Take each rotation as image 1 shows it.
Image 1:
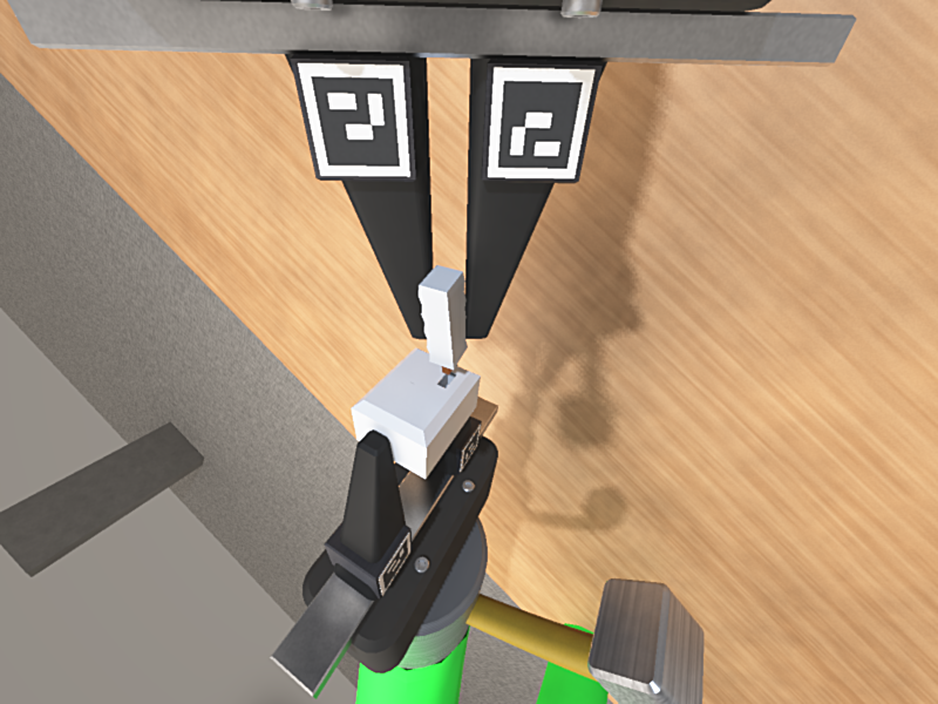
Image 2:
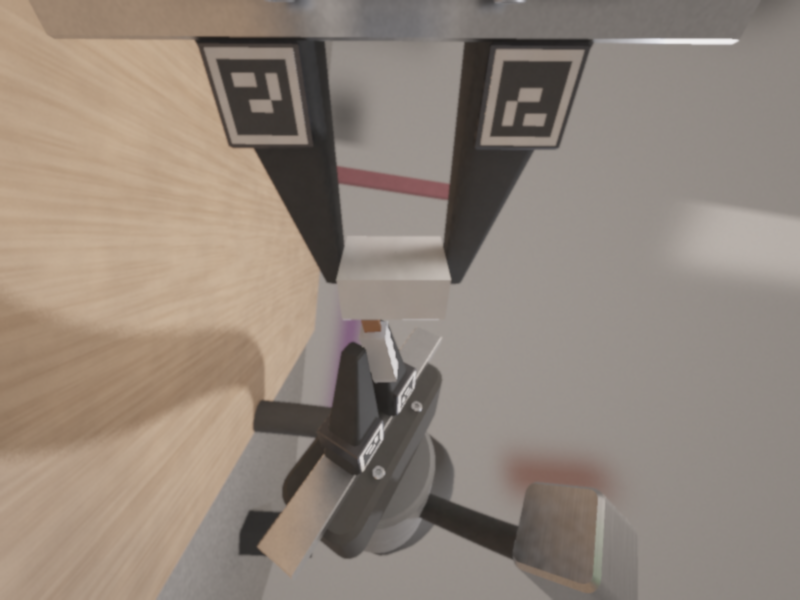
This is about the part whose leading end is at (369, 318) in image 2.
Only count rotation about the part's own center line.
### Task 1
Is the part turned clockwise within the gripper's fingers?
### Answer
yes
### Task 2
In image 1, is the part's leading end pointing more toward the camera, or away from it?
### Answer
away
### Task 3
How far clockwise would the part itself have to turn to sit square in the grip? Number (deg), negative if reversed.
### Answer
-27
